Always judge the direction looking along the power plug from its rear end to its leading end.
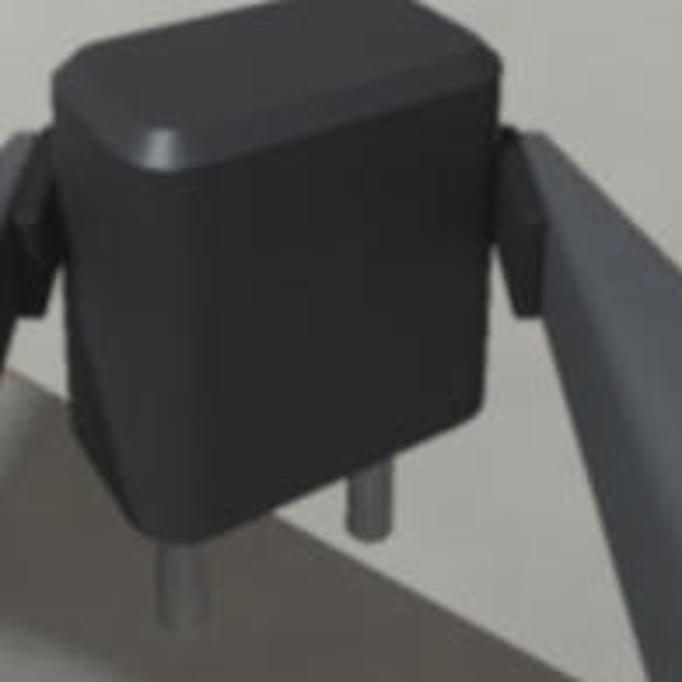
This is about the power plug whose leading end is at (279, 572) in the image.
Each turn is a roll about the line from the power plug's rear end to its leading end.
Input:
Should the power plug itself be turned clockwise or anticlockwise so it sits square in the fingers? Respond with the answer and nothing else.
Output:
Clockwise
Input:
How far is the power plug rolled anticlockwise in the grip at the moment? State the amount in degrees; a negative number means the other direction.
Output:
31
